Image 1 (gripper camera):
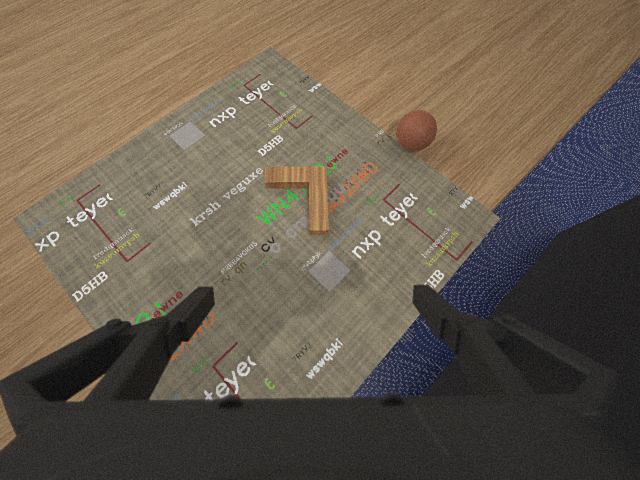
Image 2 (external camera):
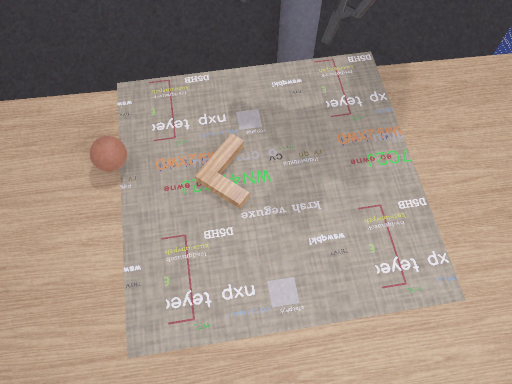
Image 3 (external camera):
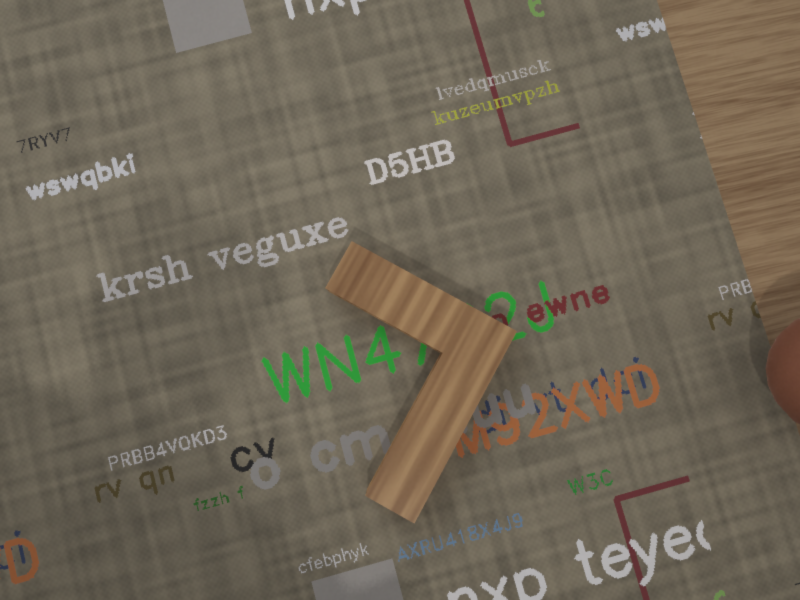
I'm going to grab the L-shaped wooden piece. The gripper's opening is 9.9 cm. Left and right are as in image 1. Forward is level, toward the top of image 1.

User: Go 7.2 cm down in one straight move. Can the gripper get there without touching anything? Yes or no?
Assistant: Yes
